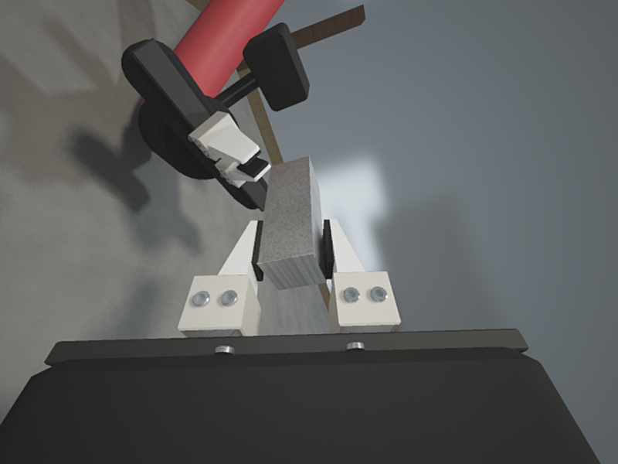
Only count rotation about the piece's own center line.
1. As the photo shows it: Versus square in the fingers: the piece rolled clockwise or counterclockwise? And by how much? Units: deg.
16° counterclockwise
